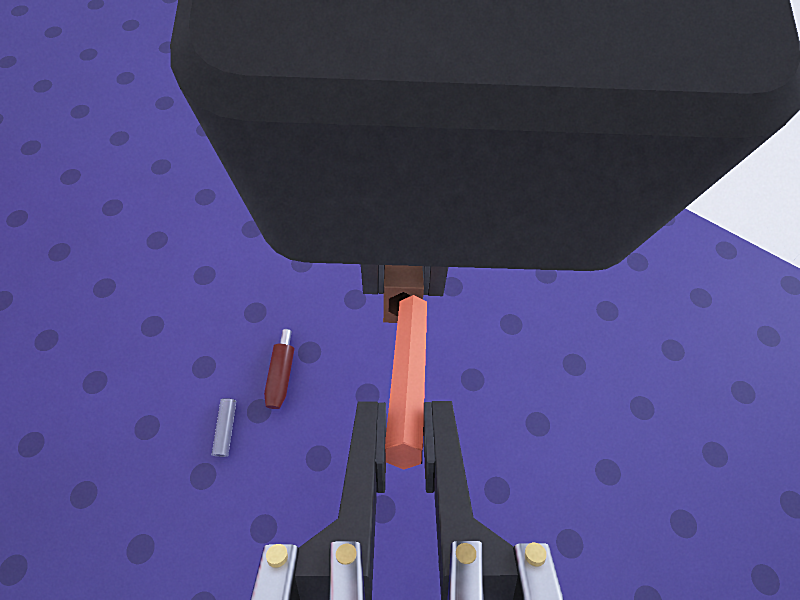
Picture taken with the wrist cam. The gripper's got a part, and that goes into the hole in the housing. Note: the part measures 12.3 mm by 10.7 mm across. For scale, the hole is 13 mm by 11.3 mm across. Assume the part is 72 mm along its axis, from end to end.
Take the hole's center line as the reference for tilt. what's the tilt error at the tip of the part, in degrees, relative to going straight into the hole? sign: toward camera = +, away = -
+2°
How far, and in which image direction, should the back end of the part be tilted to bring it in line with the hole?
3° to the right
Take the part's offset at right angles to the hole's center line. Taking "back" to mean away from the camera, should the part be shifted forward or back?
back
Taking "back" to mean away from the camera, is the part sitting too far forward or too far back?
too far forward
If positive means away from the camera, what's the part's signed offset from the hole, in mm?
-1 mm
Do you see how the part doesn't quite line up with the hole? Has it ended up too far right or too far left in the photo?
It's ended up too far right.
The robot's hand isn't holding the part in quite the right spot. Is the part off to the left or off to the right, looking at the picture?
It's off to the right.
